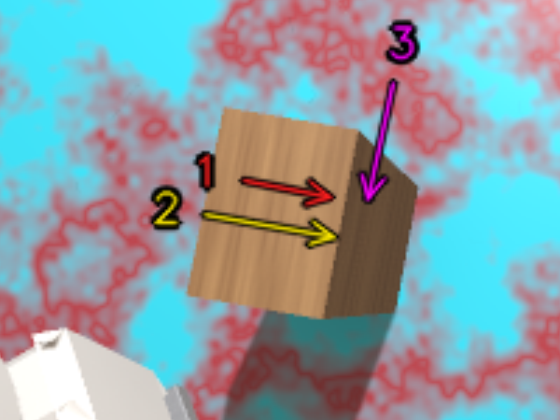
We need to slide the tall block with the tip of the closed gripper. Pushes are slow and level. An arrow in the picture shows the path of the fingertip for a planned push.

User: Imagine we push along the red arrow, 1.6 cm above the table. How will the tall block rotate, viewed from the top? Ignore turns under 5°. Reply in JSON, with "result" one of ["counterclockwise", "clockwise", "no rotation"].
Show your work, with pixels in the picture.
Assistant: The push goes from [243, 180] to [330, 197].
In the picture, it goes mostly right.
The center of mass is at [326, 229]. Projected to the push's height, it's at [353, 239].
The push's line passes above the center of mass.
Pushing right, above the center of mass, turns it clockwise.
Answer: {"result": "clockwise"}
